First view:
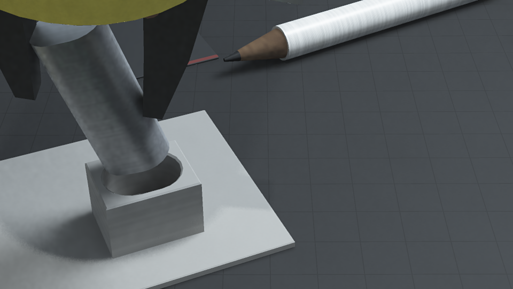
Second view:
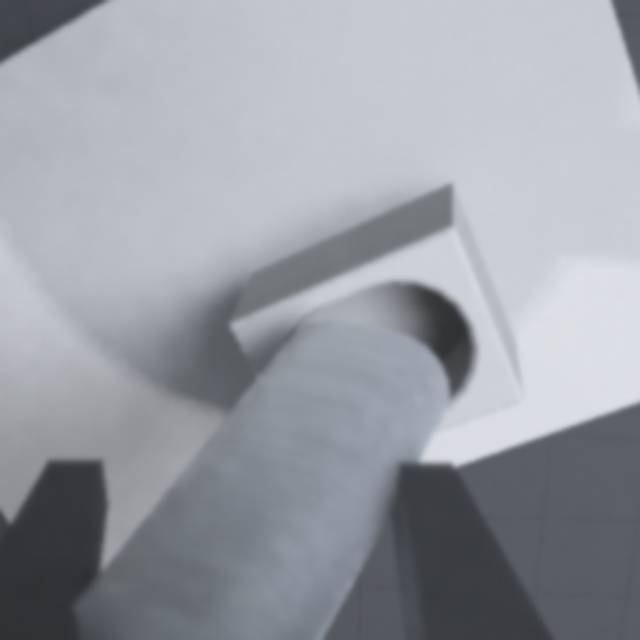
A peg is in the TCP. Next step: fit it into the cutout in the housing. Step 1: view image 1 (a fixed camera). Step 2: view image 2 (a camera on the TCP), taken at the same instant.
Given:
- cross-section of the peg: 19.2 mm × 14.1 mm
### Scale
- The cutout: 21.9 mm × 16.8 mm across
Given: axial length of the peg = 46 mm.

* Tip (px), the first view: (136, 154)
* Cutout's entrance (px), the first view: (142, 172)
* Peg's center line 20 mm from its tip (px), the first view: (107, 102)
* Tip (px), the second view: (363, 382)
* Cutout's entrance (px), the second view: (376, 364)
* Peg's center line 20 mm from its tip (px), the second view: (293, 486)
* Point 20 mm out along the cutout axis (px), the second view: (365, 445)
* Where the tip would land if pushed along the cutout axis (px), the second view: (366, 360)
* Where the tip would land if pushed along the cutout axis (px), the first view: (138, 171)
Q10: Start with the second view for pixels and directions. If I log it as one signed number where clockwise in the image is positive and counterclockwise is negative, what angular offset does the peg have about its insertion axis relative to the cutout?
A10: 27°
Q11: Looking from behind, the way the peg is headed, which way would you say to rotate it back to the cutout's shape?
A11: Counterclockwise.
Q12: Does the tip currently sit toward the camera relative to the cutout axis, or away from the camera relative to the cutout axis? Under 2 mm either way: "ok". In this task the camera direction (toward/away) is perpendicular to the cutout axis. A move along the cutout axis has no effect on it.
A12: ok
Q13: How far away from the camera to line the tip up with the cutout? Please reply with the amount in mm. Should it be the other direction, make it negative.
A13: +0.3
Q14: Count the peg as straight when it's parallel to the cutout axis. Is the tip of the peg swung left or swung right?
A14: It's swung right.
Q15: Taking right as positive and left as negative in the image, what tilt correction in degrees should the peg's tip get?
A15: -15°
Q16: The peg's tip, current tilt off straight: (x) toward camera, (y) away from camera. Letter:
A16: x
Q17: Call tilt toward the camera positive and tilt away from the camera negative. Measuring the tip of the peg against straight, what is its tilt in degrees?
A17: +9°
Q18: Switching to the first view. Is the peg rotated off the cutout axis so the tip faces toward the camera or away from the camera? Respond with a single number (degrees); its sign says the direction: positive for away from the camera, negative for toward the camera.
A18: +4
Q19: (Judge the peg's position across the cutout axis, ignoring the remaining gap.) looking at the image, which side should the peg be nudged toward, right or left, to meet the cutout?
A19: right
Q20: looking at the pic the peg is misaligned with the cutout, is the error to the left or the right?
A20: to the left
